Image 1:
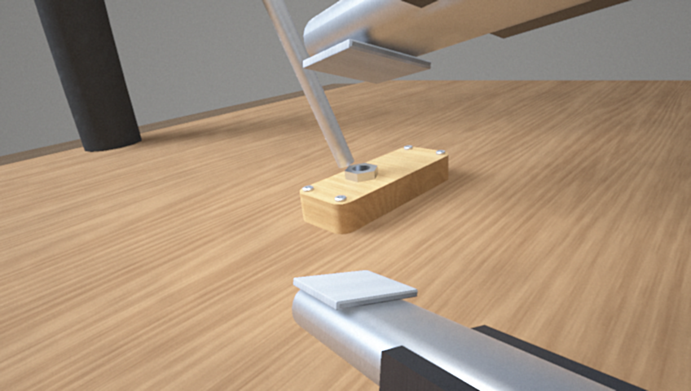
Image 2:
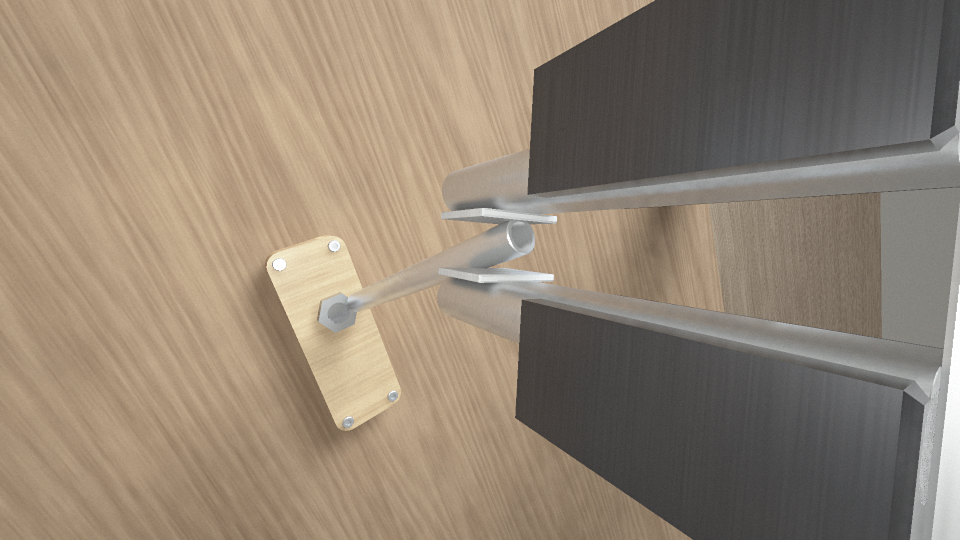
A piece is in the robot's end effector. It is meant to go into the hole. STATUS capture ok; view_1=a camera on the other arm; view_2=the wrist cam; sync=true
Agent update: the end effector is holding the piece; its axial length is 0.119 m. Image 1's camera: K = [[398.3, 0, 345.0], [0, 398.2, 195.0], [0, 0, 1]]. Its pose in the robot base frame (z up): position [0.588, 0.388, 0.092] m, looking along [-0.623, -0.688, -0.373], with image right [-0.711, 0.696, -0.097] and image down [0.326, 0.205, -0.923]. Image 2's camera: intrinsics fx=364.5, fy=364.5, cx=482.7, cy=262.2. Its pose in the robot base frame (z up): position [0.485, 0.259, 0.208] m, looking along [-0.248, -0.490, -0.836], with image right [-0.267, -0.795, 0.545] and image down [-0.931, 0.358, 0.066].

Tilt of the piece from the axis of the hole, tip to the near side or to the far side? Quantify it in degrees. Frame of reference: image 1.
Far side, 1 degree

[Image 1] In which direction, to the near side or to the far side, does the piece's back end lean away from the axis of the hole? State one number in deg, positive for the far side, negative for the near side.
-1

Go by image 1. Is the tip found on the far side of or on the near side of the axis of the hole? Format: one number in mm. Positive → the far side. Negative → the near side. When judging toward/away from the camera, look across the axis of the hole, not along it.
+5.7

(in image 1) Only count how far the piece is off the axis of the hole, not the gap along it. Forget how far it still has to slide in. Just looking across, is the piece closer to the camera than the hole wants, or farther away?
farther away

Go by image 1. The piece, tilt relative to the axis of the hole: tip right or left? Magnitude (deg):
Right, 18 degrees

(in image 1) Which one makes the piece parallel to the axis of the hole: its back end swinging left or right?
Right
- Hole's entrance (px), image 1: [361, 168]
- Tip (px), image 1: [346, 163]
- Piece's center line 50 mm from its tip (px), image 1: [309, 81]
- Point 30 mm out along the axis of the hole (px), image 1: [356, 115]
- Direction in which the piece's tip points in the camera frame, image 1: [0.39, 0.84, 0.36]
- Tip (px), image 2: [357, 302]
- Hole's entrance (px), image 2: [338, 313]
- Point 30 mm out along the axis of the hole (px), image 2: [354, 326]
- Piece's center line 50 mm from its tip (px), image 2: [402, 284]
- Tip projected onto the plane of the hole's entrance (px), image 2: [356, 301]
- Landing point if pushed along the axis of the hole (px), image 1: [346, 166]
